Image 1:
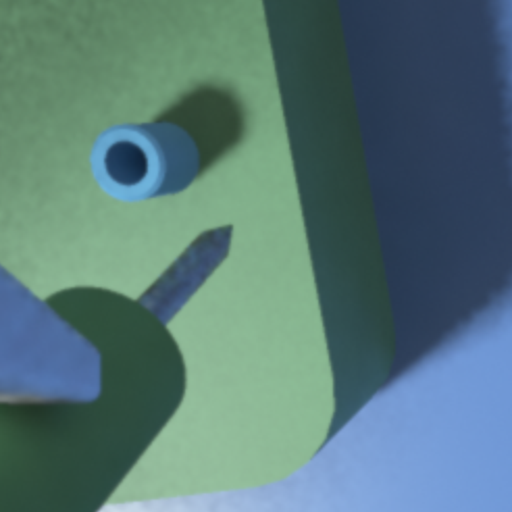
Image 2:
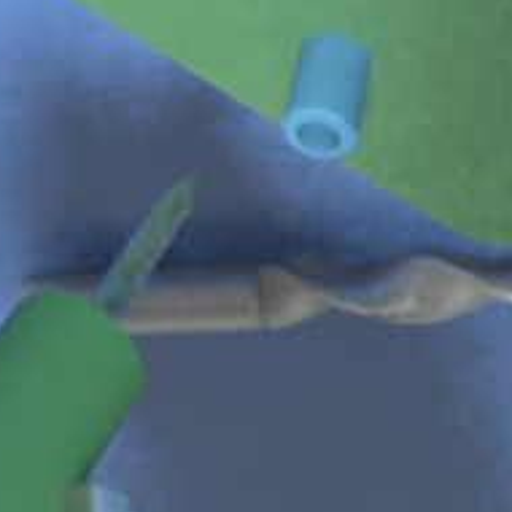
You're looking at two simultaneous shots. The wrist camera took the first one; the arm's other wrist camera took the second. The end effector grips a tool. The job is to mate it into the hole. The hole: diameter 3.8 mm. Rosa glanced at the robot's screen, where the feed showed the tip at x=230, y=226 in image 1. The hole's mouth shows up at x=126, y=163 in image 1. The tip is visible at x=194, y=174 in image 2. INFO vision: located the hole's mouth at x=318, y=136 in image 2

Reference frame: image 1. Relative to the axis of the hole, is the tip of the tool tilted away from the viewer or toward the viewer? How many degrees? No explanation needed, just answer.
Toward, 8 deg

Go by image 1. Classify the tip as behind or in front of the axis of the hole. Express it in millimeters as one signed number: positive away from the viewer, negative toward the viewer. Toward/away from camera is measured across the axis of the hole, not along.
-8.6

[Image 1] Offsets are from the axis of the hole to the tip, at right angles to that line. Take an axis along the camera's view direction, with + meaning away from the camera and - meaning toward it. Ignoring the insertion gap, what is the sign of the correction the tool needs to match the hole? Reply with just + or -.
+

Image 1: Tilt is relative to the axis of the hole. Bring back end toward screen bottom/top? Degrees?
Toward screen top, 16°

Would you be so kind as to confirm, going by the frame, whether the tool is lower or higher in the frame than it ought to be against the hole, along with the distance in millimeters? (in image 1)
Lower, 6.7 mm

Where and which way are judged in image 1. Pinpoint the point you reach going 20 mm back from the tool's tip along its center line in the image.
x=132, y=333

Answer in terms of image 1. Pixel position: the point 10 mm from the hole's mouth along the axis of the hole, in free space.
x=77, y=169

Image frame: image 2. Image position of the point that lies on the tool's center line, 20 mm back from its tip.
x=99, y=316

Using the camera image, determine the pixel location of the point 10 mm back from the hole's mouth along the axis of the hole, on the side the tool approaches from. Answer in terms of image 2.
x=297, y=230

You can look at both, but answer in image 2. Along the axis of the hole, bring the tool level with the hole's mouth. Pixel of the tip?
x=203, y=144

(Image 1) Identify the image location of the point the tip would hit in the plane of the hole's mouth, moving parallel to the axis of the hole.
x=242, y=222
